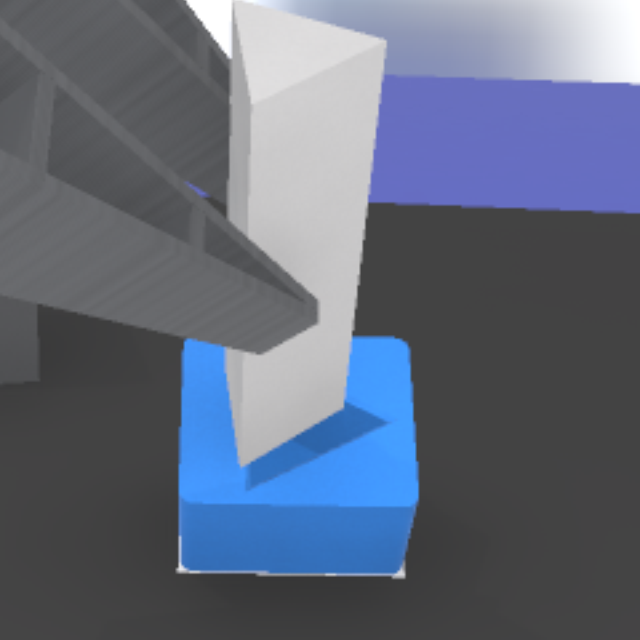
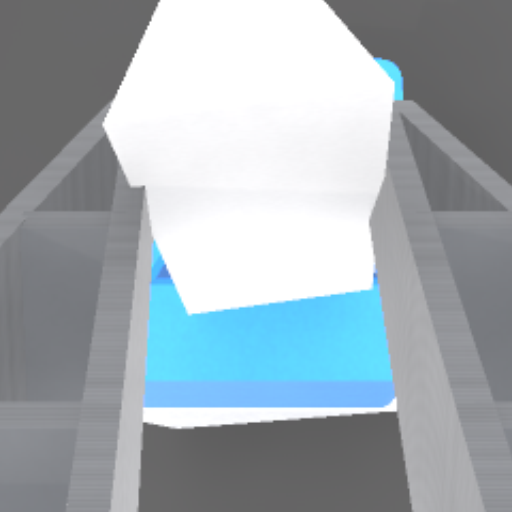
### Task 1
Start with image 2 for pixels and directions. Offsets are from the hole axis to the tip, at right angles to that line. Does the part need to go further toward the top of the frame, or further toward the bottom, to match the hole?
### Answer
Further toward the top

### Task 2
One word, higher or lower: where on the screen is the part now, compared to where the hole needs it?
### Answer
lower

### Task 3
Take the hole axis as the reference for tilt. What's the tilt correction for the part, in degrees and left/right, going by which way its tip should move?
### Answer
4° left

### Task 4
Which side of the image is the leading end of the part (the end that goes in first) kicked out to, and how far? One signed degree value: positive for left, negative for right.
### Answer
-4°

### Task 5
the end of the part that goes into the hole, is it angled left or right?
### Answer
right

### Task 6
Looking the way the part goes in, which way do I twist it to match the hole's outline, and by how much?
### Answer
Clockwise, 7°

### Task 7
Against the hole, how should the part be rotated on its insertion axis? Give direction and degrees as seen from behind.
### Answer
Clockwise 7°

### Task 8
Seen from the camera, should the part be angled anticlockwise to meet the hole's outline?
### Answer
No
